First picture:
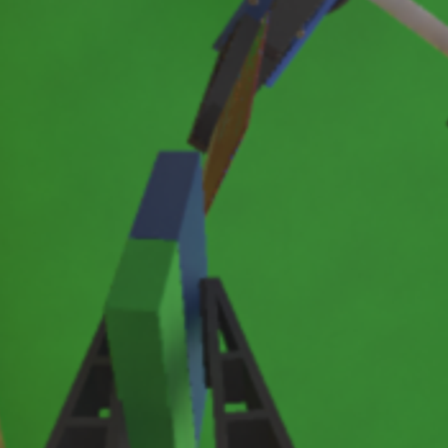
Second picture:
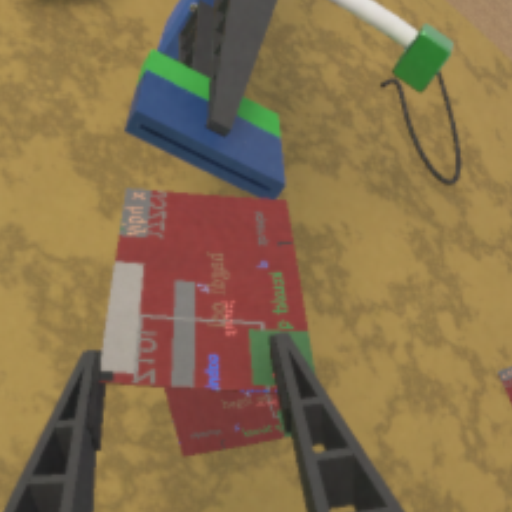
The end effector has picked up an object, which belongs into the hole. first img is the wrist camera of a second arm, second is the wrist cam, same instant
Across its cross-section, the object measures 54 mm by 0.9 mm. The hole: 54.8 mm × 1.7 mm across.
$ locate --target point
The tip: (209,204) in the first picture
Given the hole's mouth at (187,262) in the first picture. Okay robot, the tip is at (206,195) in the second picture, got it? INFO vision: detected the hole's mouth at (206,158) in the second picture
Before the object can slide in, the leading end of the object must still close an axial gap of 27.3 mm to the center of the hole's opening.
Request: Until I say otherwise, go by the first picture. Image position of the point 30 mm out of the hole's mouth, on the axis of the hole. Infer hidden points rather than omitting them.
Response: (201,199)
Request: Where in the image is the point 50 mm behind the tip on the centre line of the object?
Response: (229,119)
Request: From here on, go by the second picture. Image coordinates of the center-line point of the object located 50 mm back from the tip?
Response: (207,294)
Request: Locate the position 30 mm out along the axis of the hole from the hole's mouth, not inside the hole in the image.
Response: (203,205)
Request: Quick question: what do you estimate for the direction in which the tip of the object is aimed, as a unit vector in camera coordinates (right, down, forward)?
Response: [-0.07, -0.44, 0.89]
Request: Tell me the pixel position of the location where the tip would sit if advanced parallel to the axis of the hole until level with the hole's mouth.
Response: (209,153)
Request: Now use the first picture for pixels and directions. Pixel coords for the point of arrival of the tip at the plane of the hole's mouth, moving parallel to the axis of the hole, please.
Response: (197,263)
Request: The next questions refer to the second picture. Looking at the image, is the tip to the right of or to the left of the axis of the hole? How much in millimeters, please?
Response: right, 1.0 mm
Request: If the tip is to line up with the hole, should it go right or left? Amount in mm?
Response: left, 1.0 mm
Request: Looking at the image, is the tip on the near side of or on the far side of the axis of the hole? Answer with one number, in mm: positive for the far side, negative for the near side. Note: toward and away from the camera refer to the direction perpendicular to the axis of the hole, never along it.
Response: -2.3
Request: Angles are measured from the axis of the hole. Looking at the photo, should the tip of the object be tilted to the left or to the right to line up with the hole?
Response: To the right.
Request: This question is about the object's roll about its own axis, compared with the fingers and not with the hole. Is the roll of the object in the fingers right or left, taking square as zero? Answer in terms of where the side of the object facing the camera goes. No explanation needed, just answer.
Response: right
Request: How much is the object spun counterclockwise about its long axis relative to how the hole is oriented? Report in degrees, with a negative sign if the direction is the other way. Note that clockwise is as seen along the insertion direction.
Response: 24
